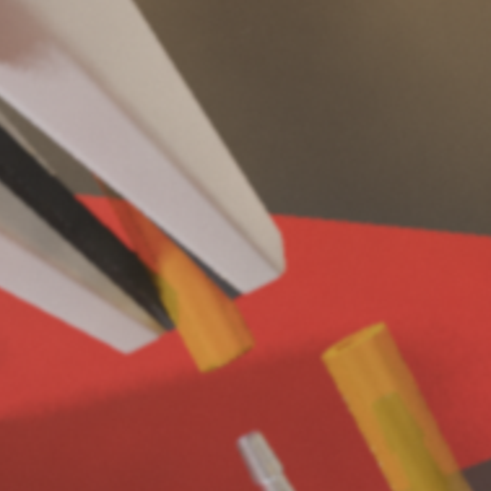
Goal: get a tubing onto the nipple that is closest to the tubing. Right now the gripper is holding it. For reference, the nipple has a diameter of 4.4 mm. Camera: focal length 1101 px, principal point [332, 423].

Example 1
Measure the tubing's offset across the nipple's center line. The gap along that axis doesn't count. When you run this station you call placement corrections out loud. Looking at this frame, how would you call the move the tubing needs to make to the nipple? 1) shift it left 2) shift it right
1

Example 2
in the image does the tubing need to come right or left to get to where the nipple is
left

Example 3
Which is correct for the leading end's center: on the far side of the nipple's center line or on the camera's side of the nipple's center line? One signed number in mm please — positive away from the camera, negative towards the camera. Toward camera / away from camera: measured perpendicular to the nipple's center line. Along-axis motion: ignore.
-1.1
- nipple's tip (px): [247, 436]
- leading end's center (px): [229, 358]
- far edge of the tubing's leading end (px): [227, 355]
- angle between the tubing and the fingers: 37.8 degrees
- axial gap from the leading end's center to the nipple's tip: 10.3 mm
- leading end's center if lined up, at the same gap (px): [209, 368]
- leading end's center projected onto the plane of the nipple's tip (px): [267, 427]
